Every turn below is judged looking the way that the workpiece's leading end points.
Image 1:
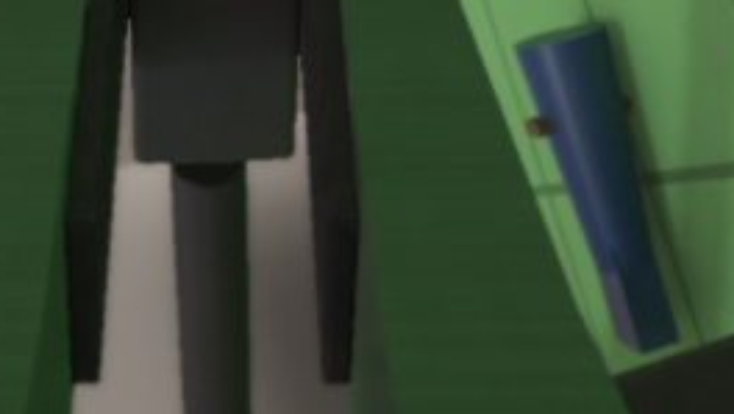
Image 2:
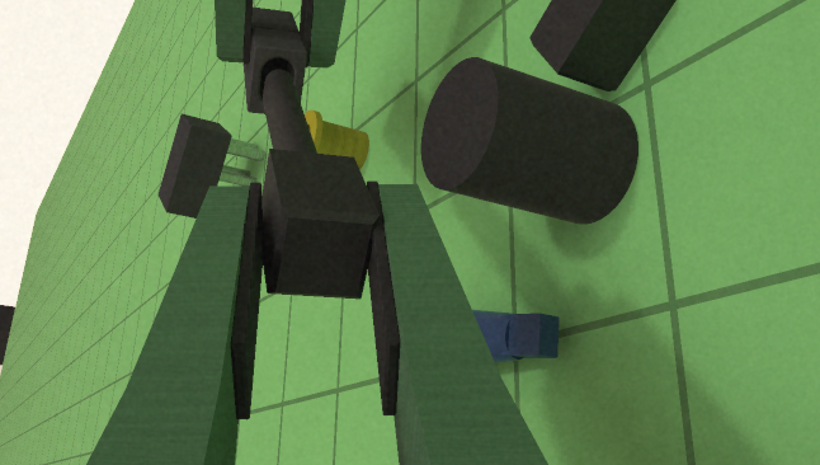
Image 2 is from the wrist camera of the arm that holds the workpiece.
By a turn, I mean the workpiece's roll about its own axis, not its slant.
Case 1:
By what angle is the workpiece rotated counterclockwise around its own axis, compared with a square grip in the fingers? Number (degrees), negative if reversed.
-10.1
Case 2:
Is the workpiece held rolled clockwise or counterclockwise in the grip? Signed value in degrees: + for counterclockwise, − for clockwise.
-10.1
